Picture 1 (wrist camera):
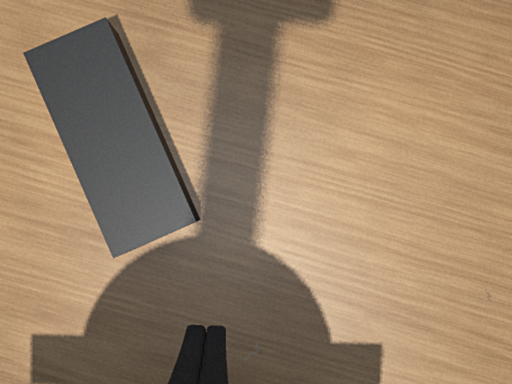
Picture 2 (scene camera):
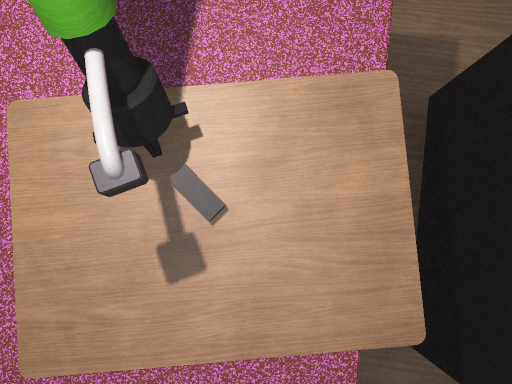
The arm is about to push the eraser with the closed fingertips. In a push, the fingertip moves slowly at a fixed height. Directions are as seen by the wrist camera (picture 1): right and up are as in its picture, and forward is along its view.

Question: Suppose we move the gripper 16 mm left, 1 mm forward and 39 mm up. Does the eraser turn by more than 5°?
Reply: No.

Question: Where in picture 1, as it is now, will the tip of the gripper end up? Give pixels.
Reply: (148, 202)
